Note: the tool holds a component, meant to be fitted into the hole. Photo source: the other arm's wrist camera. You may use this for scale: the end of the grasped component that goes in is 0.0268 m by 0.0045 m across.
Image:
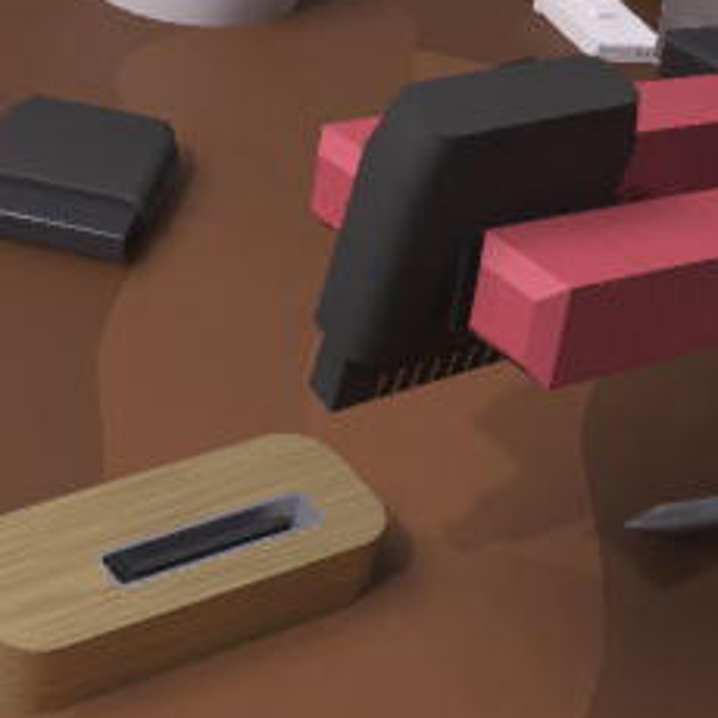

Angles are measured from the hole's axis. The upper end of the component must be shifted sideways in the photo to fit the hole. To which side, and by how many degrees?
Left, 4°
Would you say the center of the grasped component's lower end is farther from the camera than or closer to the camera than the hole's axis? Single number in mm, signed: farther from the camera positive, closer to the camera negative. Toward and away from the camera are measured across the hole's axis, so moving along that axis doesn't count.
-1
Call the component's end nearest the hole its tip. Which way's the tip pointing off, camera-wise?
Away from the camera.
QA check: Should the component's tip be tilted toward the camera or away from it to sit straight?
The tip should be tilted 7° toward the camera.
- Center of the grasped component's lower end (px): (424, 367)
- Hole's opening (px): (213, 537)
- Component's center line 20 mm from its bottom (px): (479, 219)
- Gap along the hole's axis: 30 mm
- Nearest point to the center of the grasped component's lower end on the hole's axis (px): (250, 322)
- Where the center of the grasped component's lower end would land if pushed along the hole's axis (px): (367, 579)
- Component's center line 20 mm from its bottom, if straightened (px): (465, 200)
